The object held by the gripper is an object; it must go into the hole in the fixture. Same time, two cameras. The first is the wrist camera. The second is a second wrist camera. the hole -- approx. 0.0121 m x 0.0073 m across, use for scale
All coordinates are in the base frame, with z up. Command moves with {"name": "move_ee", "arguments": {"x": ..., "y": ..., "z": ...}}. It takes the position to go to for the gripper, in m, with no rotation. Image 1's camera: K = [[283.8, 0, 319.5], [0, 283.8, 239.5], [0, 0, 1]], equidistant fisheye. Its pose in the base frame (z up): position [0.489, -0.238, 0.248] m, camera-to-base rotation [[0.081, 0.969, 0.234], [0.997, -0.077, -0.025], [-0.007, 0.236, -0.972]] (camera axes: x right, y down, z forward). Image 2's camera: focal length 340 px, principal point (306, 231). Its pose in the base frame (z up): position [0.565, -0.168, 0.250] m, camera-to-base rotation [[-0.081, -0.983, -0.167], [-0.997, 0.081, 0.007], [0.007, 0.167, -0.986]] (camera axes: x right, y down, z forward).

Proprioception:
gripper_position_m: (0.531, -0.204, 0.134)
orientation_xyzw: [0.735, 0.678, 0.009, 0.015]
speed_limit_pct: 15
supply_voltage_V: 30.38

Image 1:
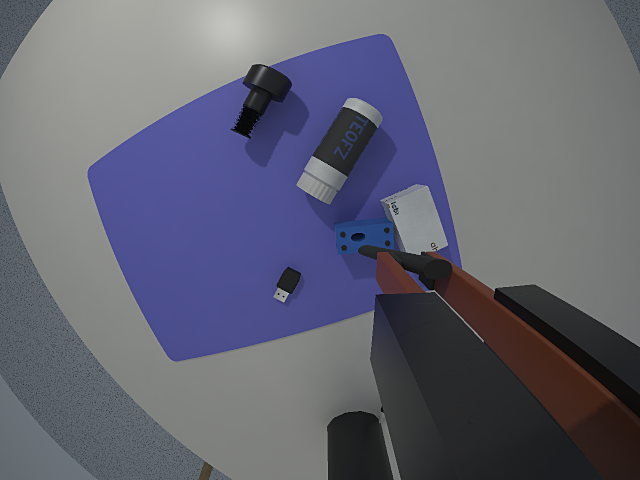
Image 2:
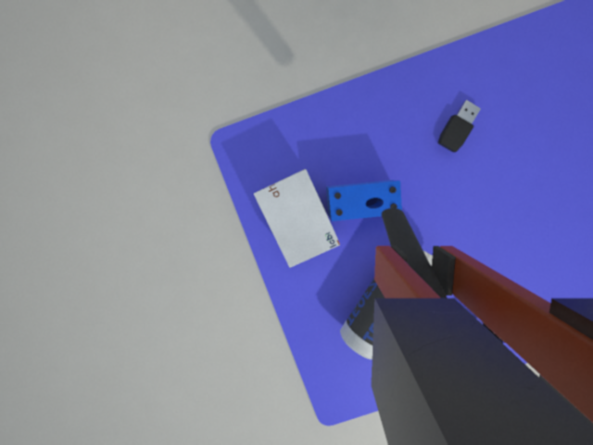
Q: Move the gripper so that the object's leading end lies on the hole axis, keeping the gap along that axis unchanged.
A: {"name": "move_ee", "arguments": {"x": 0.533, "y": -0.204, "z": 0.134}}
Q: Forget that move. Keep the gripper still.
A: {"name": "move_ee", "arguments": {"x": 0.531, "y": -0.204, "z": 0.134}}
